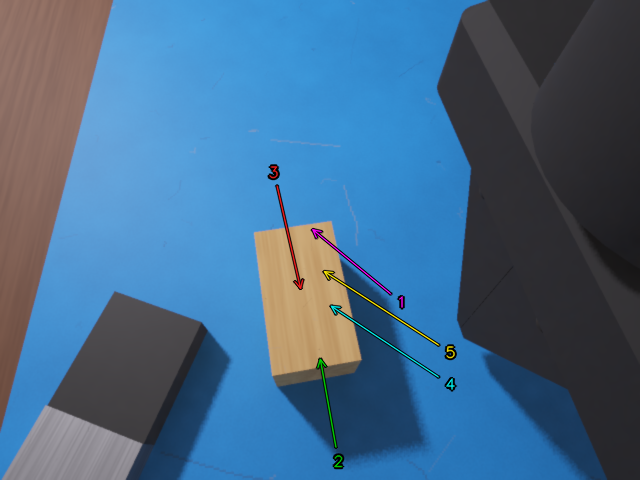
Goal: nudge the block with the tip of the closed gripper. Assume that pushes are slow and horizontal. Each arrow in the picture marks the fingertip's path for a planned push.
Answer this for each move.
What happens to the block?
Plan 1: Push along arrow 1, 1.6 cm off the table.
It slides, and turns counterclockwise by about 20° (seen from above).
